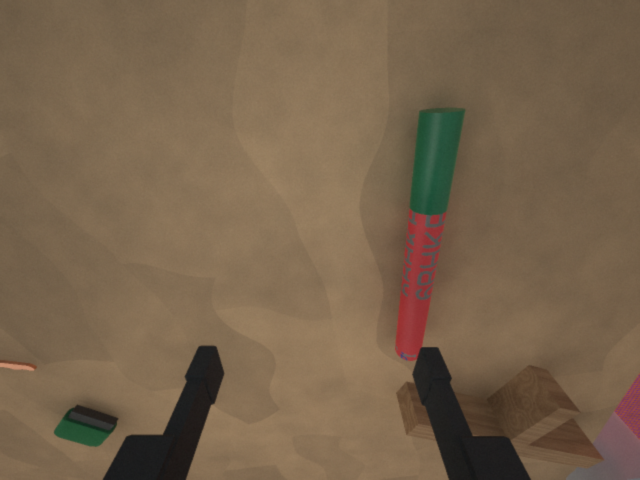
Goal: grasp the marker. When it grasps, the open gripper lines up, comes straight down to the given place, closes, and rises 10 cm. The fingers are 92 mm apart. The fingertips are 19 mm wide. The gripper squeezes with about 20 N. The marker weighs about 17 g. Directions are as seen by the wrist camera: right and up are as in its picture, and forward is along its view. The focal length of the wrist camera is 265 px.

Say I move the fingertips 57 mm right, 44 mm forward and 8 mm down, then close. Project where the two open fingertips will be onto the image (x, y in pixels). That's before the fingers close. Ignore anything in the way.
(336, 341) and (480, 341)

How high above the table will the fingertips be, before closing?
7 mm

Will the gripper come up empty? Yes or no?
No

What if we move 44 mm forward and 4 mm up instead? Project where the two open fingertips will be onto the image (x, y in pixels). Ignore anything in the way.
(247, 322) and (390, 323)

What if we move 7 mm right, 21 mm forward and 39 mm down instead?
(248, 414) and (414, 415)
